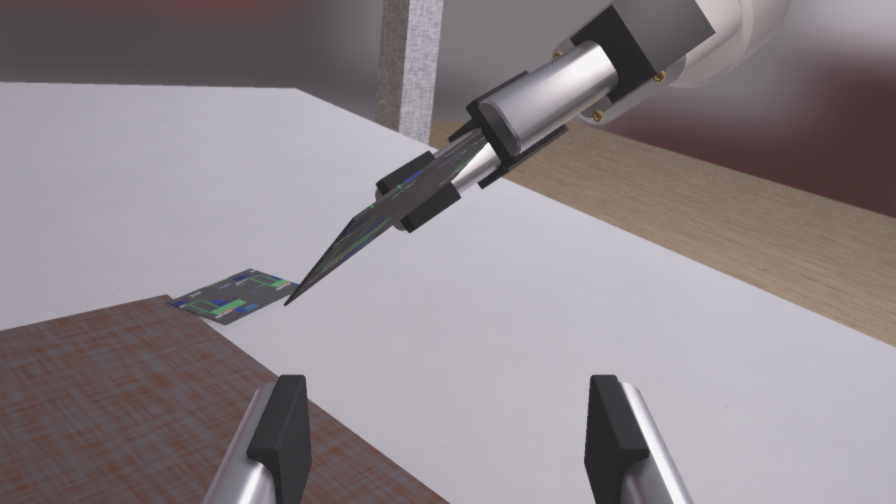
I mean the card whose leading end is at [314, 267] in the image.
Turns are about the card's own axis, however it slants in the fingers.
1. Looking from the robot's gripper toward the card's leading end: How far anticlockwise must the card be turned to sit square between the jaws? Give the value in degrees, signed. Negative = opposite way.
8
